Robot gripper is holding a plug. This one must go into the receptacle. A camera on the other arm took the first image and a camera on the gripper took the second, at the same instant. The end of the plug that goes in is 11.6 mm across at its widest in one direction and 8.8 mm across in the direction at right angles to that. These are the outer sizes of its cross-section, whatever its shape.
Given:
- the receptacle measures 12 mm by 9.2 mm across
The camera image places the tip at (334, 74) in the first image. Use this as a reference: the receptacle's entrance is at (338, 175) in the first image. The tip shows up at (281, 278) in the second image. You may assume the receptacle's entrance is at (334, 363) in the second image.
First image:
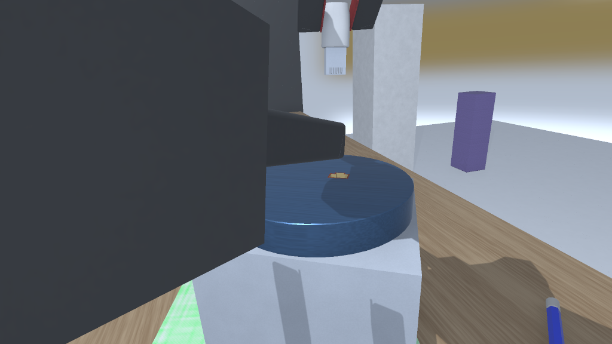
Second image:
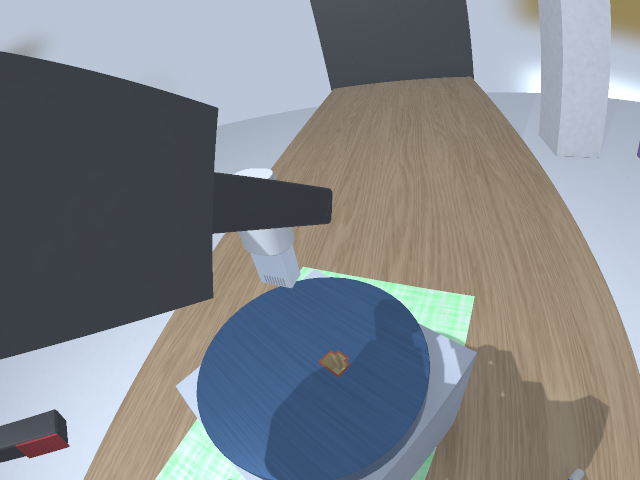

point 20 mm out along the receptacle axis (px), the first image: (338, 147)
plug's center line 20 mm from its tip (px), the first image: (335, 38)
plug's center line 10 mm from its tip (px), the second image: (273, 255)
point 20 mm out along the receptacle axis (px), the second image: (325, 341)
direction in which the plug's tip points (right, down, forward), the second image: [0.17, 0.79, 0.59]
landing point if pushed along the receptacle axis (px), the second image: (323, 374)
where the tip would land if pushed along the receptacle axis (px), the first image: (337, 180)
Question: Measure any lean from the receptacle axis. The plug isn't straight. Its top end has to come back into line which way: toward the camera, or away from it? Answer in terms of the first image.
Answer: toward
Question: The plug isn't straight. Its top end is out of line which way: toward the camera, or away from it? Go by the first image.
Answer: away
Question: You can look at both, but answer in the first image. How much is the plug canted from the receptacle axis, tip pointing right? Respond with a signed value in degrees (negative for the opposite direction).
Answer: -2
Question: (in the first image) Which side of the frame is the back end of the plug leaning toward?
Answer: Right
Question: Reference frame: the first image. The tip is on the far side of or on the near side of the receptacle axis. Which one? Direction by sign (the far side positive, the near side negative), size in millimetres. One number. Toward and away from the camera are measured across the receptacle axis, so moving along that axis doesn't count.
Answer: -7.7
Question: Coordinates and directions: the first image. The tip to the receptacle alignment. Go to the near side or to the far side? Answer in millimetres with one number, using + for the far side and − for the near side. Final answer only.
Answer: 7.7
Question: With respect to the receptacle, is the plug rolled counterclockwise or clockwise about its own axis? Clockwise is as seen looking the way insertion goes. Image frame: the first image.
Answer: counterclockwise
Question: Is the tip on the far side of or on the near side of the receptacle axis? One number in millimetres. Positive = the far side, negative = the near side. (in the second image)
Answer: -3.8
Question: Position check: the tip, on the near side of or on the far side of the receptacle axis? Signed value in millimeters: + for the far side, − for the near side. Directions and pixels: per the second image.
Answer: -3.8
